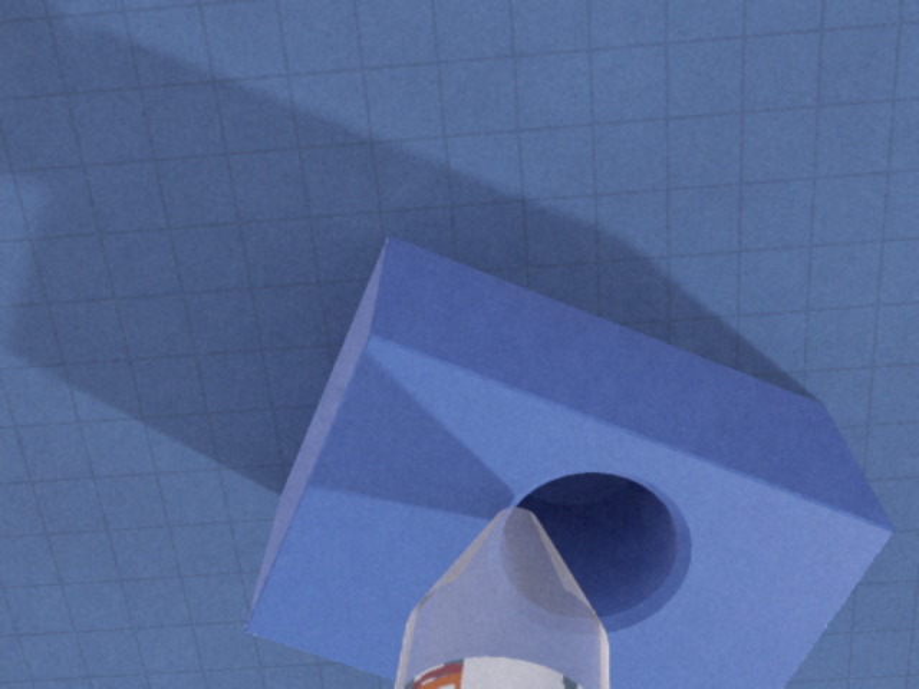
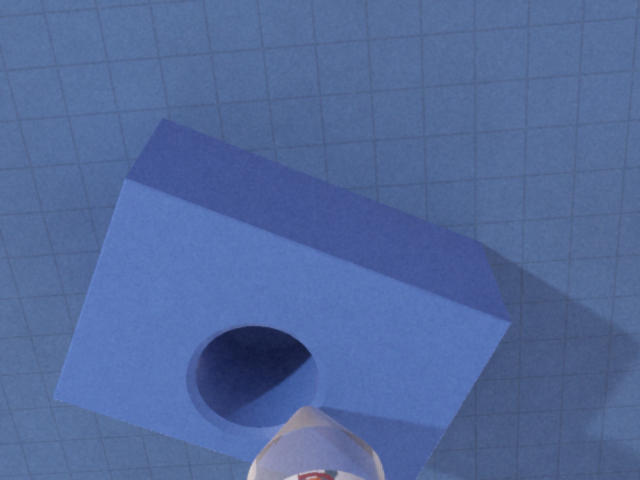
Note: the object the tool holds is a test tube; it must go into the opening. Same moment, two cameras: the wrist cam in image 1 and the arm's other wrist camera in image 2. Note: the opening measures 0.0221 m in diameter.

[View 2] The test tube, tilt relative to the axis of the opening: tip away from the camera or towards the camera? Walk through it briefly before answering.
If it were straight, the test tube would be seen about 39° from end-on
It's seen about 32° from end-on
Its back end leans 39 - 32 = 7° towards the camera, so its tip points away from the camera
So: away
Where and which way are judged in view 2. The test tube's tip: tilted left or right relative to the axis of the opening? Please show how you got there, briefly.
Tip at (308, 419)
10 mm back along its center line: (312, 451)
If it were straight, that would be at (307, 457)
The difference has a component of 4.5 px right
At about 6.03 px/mm, that's 4.5 / 6.03 = 0.7 mm
Its back end leans asin(0.7 / 10) = 4° that way, so its tip points left
So: left
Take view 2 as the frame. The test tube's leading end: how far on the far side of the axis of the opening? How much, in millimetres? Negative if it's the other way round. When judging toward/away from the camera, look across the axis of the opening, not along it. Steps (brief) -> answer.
View 2: tip at (308, 419), opening at (256, 383)
View 1: tip at (516, 524), opening at (589, 554)
Let g be the gap along the axis, d the offset away from view 2's camera, and s the offset to the right in view 2
s ≈ 9.7 mm
In view 2 it looks 5.0 mm out along the axis: 0.59 g + 0.8 d - 0.05 s = 5.0
In view 1 it looks -4.6 mm out along the axis: 0.6 g - 0.78 d - 0.21 s = -4.6
Solving: g = 2.4 mm, d = 5.1 mm
So: 5.1
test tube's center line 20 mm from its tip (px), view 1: (505, 652)
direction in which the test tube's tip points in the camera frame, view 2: [-0.07, -0.33, 0.94]
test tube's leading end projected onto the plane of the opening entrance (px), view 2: (308, 411)
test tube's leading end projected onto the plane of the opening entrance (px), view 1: (515, 513)
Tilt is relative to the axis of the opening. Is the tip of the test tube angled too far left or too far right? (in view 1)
Too far right
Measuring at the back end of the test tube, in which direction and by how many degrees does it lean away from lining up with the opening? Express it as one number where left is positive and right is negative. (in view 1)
+6°
